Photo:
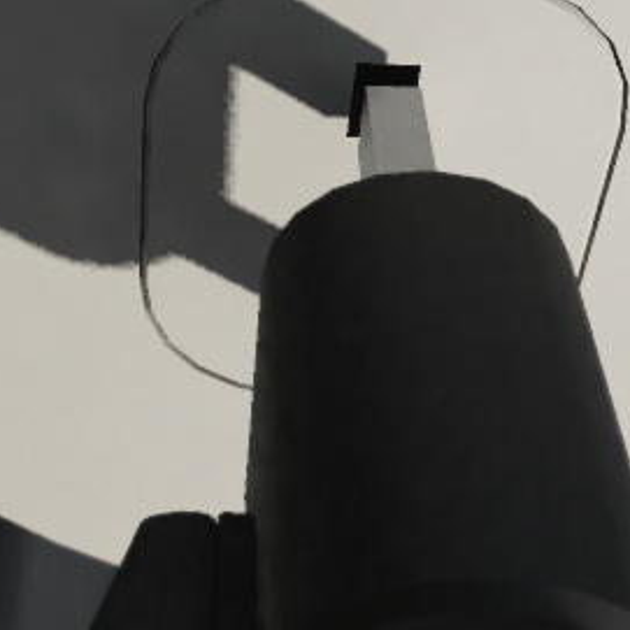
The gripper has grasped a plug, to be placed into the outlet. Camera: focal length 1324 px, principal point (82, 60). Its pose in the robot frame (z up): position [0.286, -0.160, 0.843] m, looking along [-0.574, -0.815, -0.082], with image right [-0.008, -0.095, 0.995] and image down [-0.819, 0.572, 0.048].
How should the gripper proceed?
It's lined up and straight, so slide it straight in.
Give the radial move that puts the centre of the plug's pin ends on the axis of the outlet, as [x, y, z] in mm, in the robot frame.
[0.0, 0.0, -0.4]
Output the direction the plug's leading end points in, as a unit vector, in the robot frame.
[0.00, -1.00, 0.00]
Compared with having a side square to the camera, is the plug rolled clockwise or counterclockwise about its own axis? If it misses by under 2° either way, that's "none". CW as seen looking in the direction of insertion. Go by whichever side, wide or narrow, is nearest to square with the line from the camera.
Clockwise
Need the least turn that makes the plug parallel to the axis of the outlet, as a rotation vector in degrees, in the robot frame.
[0, 0, 0]
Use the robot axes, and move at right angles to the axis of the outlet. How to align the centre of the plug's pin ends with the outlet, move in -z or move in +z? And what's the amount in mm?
-z, 0.4 mm
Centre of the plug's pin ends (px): (372, 225)
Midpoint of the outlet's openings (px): (366, 210)
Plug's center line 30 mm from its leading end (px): (412, 554)
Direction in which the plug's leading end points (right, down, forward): [0.10, -0.57, 0.81]
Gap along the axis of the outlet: 1.8 mm
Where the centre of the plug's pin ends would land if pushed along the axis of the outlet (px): (371, 211)
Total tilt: 0°
